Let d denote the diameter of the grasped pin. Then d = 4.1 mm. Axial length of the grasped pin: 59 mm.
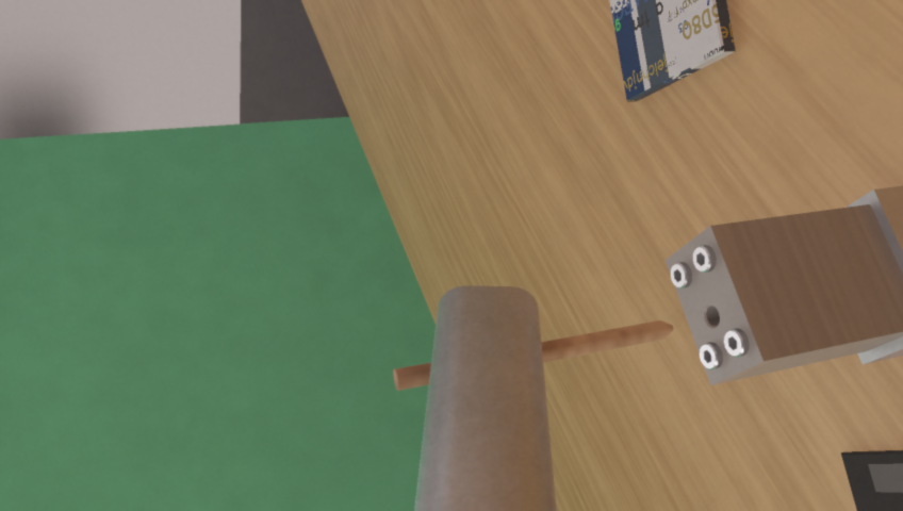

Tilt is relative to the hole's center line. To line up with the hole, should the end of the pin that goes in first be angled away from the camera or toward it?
away

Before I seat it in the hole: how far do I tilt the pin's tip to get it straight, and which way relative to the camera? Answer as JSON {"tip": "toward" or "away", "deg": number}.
{"tip": "away", "deg": 6.2}

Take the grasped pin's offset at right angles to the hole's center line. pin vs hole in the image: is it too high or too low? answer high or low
low
